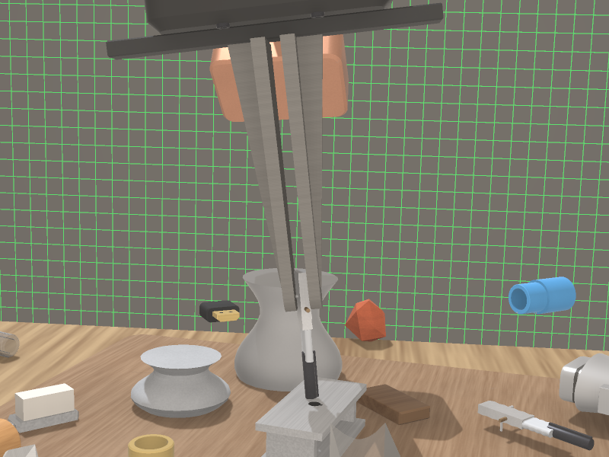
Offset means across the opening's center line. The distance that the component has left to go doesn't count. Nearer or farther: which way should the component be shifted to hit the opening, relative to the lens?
Nearer
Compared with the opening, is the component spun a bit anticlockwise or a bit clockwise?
anticlockwise
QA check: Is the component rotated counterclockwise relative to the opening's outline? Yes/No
Yes
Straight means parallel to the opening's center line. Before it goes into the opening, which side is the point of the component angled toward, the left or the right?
It's angled toward the right.
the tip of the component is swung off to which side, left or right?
right
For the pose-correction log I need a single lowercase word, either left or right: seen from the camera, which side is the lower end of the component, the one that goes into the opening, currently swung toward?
right
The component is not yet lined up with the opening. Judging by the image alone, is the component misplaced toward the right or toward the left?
Toward the left
